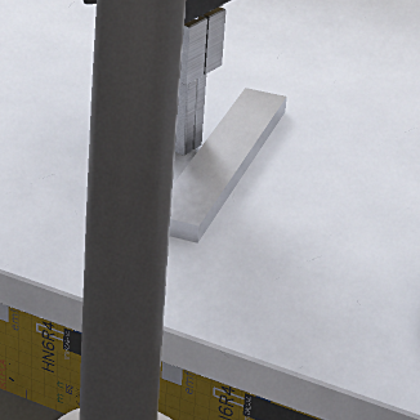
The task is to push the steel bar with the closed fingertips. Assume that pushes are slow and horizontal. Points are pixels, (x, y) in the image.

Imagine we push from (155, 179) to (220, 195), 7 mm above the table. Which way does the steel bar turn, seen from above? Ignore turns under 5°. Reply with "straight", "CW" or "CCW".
CCW
